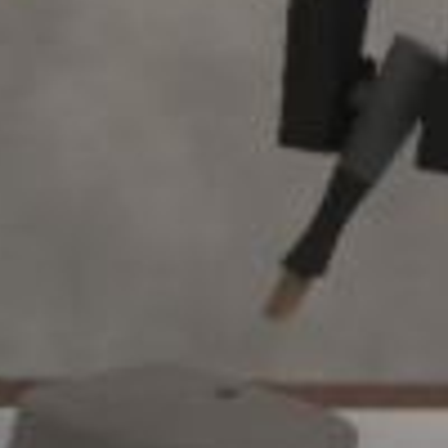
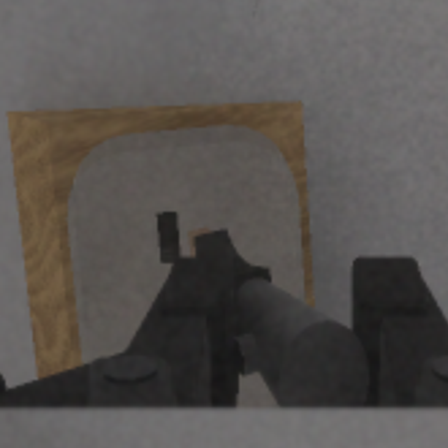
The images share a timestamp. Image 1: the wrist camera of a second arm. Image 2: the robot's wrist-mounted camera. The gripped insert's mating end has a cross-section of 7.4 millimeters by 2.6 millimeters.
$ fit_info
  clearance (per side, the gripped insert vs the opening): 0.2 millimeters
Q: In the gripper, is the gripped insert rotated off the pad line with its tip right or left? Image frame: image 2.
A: Left

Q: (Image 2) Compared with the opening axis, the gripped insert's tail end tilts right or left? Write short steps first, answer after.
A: Tip at x=197, y=251
30 mm back along its center line: x=277, y=333
If it were straight, that would be at x=208, y=342
The difference has a component of 70.2 px right
At about 9.24 px/mm, that's 70.2 / 9.24 = 7.6 mm
Its tail end leans asin(7.6 / 30) = 15° that way, so its tip points left
=> Right

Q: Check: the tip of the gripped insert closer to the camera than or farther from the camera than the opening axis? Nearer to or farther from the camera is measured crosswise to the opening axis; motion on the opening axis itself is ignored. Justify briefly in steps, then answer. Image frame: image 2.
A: Image 2: tip at x=197, y=251, opening at x=168, y=237
Image 1: tip at x=276, y=315, opening at x=224, y=392
Let g be the gap along the axis, d the offset away from image 2's camera, and s the offset to the right in image 2
s ≈ 3.8 mm
In image 2 it looks 2.1 mm out along the axis: 0.31 g + 0.95 d - 0.04 s = 2.1
In image 1 it looks 12.3 mm out along the axis: 0.98 g - 0.18 d - 0.06 s = 12.3
Solving: g = 12.5 mm, d = -1.7 mm
=> Closer

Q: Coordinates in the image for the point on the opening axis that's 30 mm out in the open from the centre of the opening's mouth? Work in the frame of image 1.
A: x=280, y=188

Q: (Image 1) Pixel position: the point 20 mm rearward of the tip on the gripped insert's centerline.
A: x=345, y=193

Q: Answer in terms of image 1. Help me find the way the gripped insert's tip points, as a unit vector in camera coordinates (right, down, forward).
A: [-0.49, 0.85, 0.19]

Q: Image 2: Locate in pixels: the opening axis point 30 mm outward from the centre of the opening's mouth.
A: x=171, y=316

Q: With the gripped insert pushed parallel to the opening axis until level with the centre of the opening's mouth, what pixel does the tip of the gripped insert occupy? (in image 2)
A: x=194, y=223

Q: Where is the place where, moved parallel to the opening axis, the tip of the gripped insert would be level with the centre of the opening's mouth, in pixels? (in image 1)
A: x=253, y=399
